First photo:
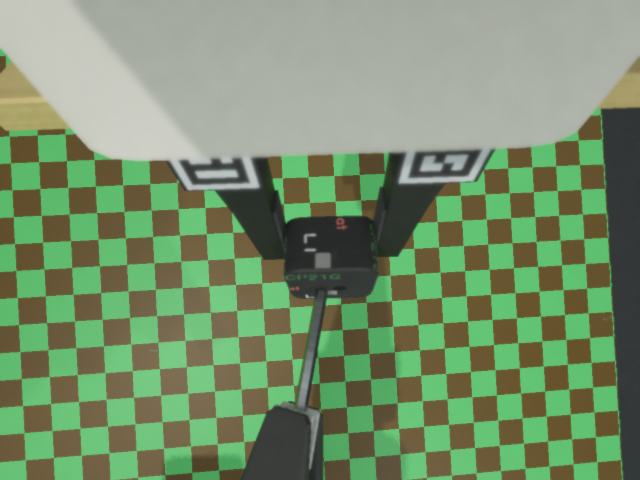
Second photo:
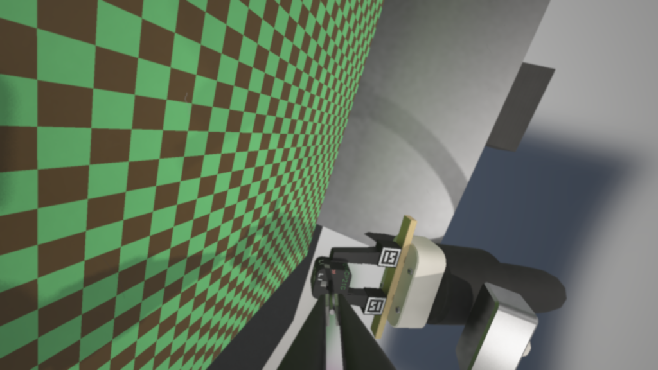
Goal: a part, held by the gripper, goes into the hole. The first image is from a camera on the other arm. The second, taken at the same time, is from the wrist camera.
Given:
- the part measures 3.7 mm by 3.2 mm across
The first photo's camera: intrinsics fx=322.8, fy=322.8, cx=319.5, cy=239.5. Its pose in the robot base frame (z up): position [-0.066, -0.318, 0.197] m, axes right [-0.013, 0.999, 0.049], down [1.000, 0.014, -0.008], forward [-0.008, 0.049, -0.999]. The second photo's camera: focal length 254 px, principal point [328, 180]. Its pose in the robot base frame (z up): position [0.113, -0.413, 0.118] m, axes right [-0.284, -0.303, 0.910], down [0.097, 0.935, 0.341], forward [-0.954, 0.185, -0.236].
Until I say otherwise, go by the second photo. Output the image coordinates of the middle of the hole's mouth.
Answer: [328, 288]

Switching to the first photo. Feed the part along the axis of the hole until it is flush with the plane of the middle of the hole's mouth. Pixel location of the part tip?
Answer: [322, 288]

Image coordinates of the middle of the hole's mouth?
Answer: [339, 288]

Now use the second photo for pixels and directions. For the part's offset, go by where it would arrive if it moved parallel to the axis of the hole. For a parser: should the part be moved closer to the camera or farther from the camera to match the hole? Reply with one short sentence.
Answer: It should be moved farther from the camera.

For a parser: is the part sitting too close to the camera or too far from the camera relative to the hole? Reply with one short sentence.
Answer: It is too close to the camera.

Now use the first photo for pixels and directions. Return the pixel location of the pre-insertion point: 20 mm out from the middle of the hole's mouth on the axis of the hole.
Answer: [342, 360]

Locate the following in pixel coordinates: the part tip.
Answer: [322, 290]

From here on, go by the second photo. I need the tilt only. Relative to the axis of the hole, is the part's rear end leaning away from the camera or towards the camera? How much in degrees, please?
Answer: Towards, 15°

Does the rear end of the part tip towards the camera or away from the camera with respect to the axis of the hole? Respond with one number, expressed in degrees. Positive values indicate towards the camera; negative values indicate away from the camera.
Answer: 15

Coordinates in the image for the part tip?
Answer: [330, 282]

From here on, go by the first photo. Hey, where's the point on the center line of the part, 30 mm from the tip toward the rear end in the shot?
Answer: [302, 400]

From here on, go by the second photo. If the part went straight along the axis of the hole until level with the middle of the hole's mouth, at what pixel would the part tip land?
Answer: [330, 281]

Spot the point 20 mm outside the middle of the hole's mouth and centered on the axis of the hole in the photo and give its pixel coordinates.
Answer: [333, 308]

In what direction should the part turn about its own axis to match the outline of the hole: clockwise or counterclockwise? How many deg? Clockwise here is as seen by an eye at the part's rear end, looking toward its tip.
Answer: Unclear from this view: somewhere between 21° clockwise and 19° counterclockwise. A closer look or another angle would help.
